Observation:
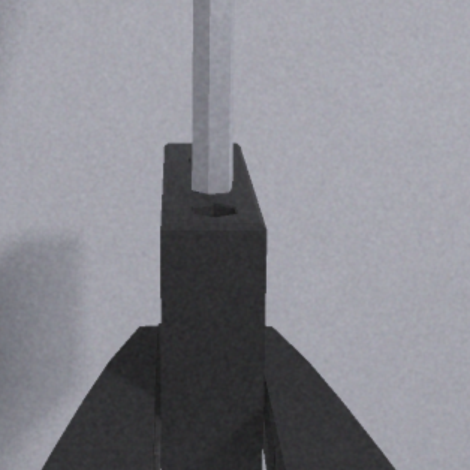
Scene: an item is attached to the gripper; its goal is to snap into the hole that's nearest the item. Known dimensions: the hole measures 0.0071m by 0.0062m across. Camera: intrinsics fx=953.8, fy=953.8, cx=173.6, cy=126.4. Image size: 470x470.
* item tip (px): [212, 191]
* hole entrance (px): [214, 210]
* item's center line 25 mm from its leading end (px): [213, 27]
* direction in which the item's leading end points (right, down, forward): [0.00, 0.98, 0.19]
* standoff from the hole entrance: 1.5 mm
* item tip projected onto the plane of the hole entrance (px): [212, 200]
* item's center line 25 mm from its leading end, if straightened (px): [213, 27]

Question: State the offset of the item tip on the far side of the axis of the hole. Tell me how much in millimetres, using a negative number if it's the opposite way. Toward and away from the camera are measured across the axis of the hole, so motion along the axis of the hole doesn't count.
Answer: 5.3

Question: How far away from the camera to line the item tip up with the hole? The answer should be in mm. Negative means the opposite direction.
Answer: -5.3

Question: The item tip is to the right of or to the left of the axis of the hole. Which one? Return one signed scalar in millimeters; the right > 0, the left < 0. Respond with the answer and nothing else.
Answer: -0.4

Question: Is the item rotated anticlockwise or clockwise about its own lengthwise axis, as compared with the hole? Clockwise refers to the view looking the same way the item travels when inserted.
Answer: clockwise
